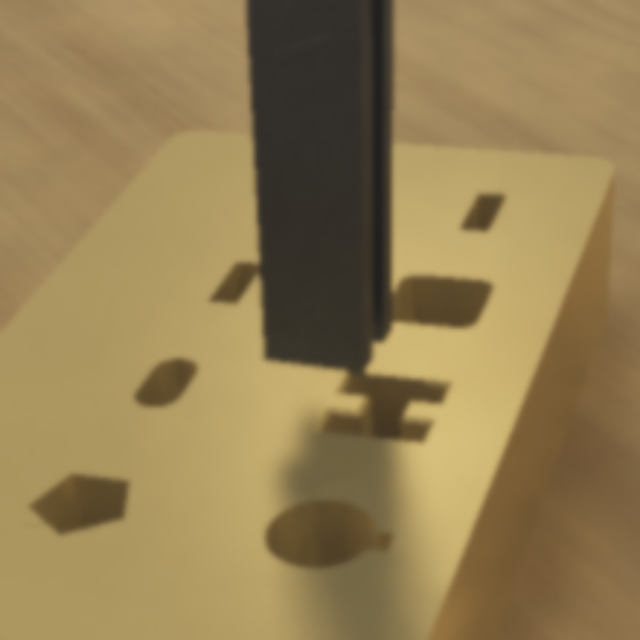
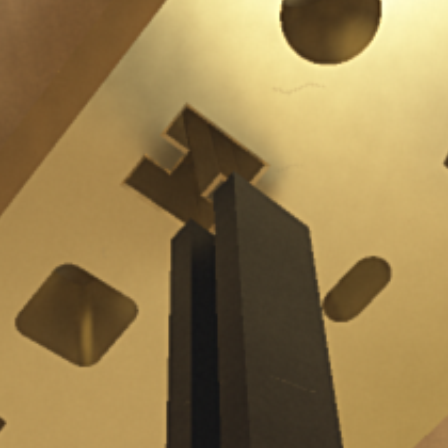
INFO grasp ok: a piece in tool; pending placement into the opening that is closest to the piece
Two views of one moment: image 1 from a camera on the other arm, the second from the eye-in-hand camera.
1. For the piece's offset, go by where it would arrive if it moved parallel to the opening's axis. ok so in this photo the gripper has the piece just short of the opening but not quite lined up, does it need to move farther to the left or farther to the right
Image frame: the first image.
farther to the right
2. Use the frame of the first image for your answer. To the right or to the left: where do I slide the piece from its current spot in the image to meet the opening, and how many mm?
To the right, 6 mm
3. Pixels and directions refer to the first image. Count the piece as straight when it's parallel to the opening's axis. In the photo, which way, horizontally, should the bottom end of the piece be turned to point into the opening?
Right
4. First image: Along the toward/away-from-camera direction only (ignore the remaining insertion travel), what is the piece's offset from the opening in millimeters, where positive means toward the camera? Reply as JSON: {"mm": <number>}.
{"mm": -3}
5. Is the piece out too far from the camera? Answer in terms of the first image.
Yes
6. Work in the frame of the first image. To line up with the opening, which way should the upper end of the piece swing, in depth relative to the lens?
Toward the lens
